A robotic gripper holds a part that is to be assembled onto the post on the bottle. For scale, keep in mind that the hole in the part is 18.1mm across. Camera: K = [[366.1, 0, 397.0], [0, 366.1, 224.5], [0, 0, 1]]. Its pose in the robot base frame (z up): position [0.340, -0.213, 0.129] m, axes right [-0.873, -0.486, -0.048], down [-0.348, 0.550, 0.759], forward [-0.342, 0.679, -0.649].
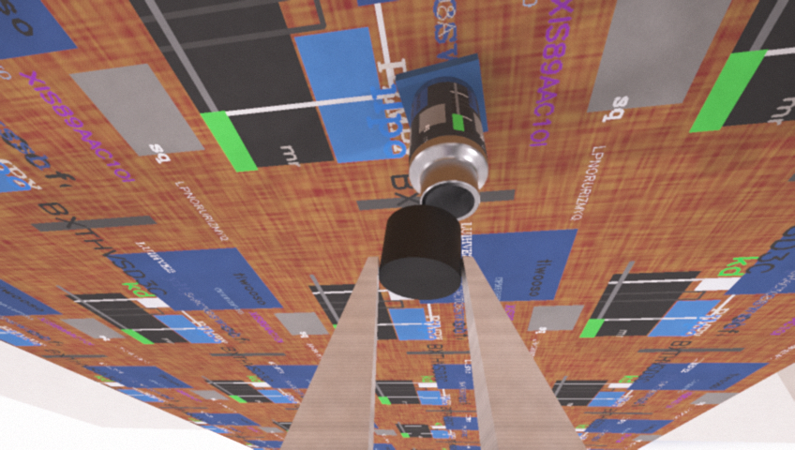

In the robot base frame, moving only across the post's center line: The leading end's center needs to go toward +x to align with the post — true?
no
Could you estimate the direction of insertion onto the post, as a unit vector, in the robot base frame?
[0.00, 0.00, -1.00]
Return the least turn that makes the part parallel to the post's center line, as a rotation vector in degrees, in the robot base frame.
[3, -2, 0]
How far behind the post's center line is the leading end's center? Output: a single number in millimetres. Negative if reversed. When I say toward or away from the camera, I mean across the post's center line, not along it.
7
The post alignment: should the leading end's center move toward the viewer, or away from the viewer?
toward
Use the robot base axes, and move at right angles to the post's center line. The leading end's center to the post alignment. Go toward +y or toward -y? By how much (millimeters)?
-y, 11 mm
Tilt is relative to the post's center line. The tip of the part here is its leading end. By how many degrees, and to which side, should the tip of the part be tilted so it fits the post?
4° to the left
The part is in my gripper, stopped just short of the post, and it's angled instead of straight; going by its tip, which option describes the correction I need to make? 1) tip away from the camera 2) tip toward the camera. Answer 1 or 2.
1
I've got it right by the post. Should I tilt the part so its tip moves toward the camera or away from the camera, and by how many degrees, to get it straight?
Tip away from the camera, 2°
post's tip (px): x=450, y=203
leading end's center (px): x=423, y=228
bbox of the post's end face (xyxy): [420, 181, 480, 222]
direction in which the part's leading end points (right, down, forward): [0.11, -0.78, 0.62]
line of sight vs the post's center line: 46°
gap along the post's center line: 3 mm
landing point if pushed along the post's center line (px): x=423, y=220
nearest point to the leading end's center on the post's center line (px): x=450, y=211
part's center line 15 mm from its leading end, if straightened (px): x=423, y=271
